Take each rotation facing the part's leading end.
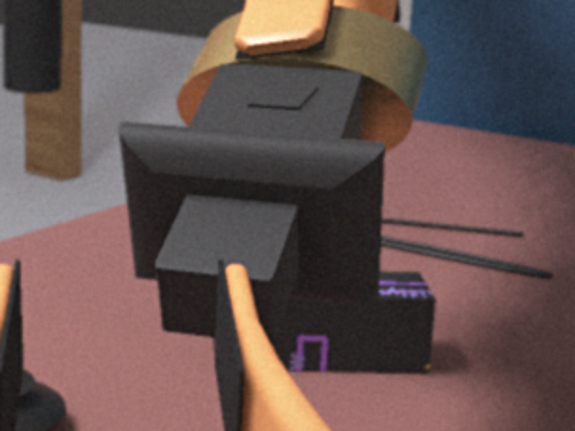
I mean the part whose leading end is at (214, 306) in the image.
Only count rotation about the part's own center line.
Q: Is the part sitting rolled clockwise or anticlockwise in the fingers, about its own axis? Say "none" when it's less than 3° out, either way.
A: clockwise
